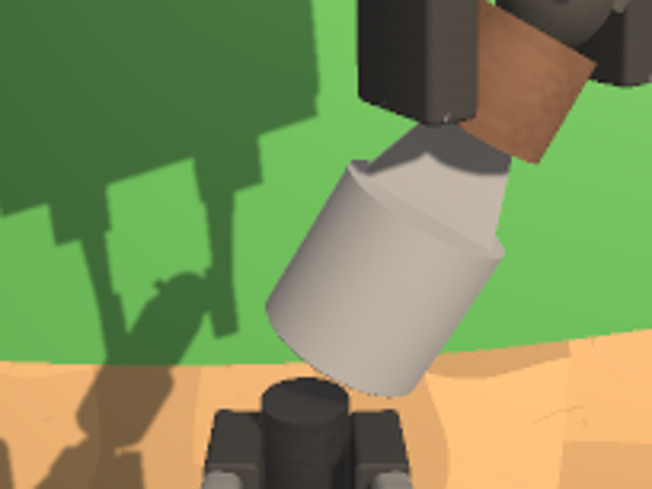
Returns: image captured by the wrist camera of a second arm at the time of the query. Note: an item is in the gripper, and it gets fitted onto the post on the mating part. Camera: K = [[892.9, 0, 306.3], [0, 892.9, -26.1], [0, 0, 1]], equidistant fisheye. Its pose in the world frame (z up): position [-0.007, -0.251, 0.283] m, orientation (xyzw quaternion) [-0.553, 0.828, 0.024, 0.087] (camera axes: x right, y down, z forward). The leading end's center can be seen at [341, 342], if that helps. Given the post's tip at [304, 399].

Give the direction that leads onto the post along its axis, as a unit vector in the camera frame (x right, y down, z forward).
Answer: [0.02, 1.00, 0.09]

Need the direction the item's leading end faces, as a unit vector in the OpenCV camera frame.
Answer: [-0.49, 0.87, 0.07]

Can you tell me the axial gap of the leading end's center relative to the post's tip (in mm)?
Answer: 7.6

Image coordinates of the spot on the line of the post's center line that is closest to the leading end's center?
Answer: [303, 352]

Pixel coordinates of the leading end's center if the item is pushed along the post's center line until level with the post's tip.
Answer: [341, 389]

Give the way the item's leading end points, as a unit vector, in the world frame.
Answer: [-0.61, 0.79, -0.04]

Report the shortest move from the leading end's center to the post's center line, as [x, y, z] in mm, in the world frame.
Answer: [1.3, 4.4, 3.2]

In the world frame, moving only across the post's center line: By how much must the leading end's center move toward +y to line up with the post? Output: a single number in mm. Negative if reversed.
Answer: 4.4

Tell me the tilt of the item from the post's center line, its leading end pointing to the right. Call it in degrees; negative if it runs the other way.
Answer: -30

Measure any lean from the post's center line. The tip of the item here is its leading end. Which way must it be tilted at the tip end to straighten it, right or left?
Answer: right

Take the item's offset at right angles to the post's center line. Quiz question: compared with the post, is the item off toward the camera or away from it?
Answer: Away from it

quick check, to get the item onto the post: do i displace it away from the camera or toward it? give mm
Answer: toward the camera, 2.4 mm

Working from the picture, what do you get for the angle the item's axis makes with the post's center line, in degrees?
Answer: 30
